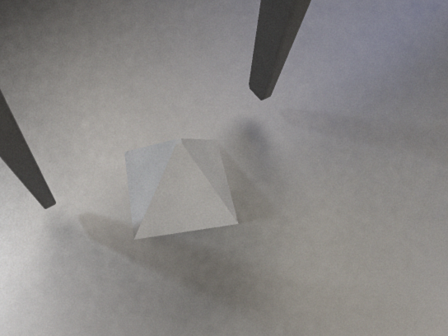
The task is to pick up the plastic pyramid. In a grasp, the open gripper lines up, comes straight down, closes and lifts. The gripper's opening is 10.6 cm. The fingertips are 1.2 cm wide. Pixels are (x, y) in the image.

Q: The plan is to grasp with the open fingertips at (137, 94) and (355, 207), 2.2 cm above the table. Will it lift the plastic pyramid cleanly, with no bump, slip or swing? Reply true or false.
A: false
